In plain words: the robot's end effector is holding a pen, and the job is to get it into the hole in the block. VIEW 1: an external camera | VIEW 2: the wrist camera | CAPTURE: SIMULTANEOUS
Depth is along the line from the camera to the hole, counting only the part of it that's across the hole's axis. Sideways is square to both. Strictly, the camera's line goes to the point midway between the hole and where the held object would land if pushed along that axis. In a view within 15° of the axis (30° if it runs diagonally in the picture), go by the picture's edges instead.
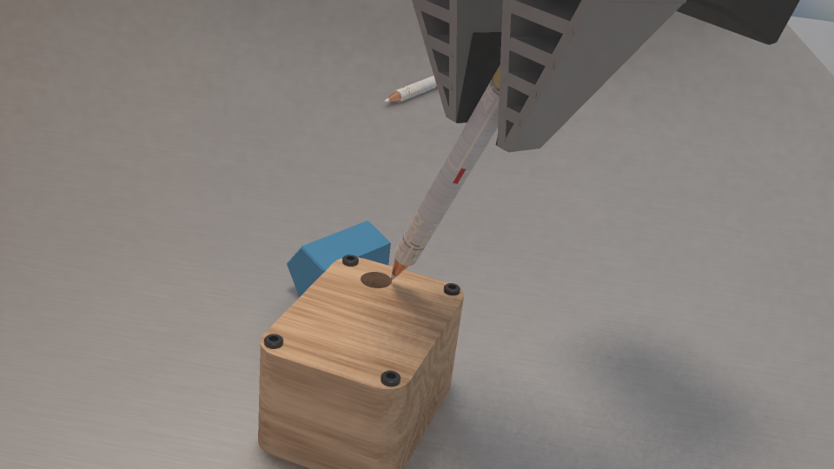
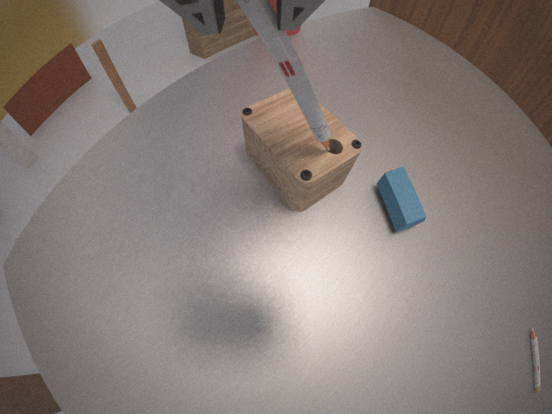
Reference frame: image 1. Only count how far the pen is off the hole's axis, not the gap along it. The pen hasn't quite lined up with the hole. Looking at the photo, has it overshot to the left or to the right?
It has overshot to the right.

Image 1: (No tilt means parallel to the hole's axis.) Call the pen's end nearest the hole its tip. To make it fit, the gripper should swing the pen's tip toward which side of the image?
Right

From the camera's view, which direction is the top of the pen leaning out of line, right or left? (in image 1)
Right

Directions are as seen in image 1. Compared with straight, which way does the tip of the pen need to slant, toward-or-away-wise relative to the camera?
Toward the camera

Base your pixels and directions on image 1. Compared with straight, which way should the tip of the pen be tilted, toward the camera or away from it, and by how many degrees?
Toward the camera, 21°

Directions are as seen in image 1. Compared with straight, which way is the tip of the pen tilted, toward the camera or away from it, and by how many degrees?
Away from the camera, 21°
